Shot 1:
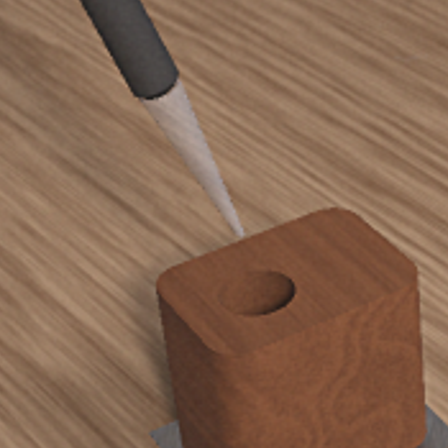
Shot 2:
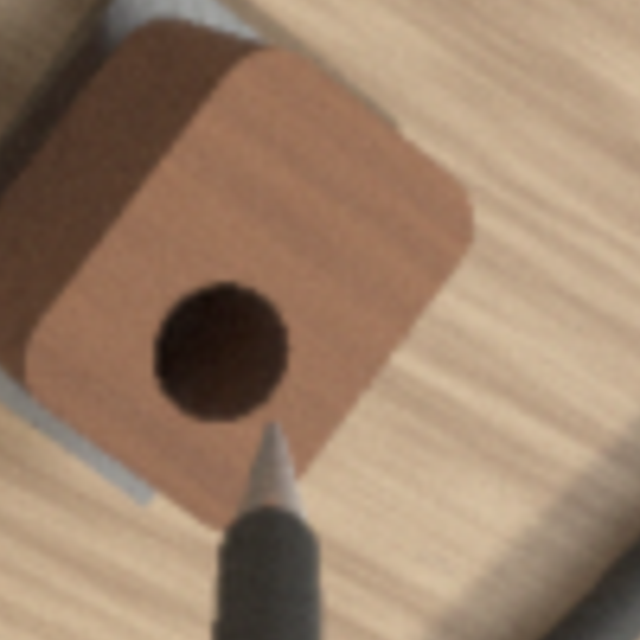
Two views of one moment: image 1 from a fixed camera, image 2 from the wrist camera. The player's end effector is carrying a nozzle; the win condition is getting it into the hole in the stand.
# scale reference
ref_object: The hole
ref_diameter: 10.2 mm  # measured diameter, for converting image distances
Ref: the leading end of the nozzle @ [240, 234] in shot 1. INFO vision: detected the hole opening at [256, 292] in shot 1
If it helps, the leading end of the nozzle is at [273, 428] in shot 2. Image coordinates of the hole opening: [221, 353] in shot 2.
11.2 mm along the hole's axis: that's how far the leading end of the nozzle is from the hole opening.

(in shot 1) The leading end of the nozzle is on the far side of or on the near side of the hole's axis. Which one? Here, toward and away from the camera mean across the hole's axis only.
Near side
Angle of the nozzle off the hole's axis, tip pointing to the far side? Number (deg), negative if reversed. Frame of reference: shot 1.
-3
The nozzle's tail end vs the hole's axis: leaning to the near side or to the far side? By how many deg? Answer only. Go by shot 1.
Far side, 3 degrees
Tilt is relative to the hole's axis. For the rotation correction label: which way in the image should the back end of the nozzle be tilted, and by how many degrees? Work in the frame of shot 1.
Right, 19°
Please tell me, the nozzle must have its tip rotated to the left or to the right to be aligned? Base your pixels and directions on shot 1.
To the left.
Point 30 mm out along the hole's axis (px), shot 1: [232, 92]
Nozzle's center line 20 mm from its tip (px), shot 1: [169, 106]
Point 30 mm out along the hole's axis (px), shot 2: [364, 446]
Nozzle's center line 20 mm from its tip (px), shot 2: [270, 534]
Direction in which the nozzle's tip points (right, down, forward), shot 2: [-0.01, -0.22, 0.98]
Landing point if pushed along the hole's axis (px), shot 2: [224, 394]
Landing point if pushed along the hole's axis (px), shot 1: [249, 306]
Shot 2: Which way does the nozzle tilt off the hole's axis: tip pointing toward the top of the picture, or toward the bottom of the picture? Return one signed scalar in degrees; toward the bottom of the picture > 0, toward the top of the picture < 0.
-6
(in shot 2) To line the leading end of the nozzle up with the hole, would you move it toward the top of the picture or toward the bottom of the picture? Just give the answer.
Up
